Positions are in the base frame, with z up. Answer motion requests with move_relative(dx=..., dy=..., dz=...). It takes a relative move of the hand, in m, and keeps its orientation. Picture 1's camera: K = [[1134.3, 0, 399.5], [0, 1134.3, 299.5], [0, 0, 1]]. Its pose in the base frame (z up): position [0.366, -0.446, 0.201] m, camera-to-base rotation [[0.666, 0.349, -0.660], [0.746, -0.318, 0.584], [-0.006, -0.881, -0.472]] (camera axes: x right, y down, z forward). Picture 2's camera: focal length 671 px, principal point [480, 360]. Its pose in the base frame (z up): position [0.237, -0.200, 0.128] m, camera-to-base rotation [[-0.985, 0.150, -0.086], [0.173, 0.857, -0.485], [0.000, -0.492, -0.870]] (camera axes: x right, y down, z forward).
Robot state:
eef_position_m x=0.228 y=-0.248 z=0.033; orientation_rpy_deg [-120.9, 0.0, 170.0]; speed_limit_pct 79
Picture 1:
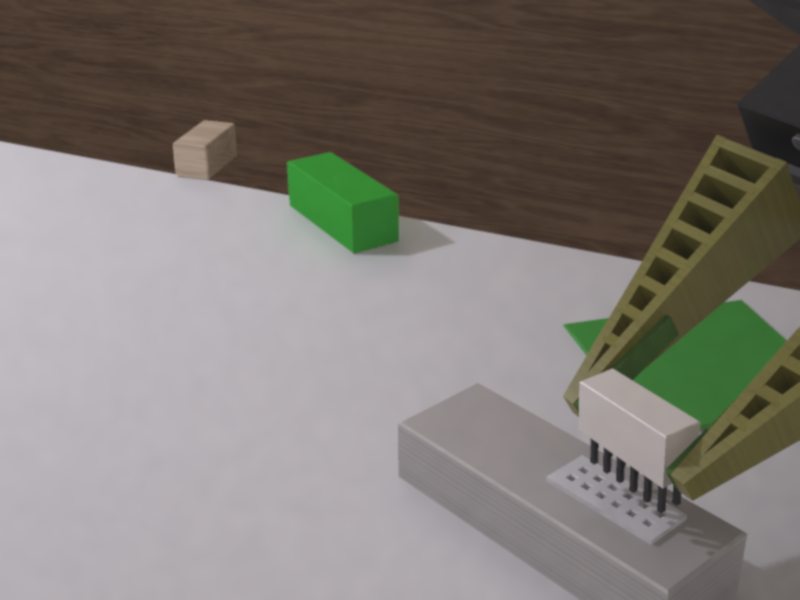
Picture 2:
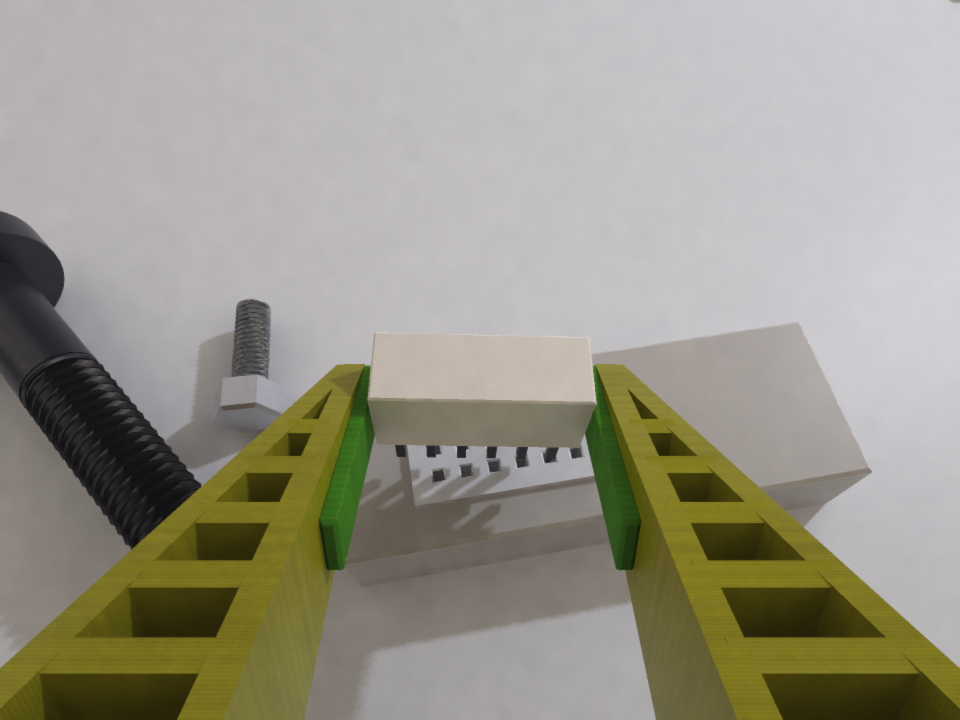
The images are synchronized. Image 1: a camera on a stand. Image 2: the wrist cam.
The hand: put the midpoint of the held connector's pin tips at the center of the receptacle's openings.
move_relative(dx=-0.005, dy=0.000, dz=-0.007)
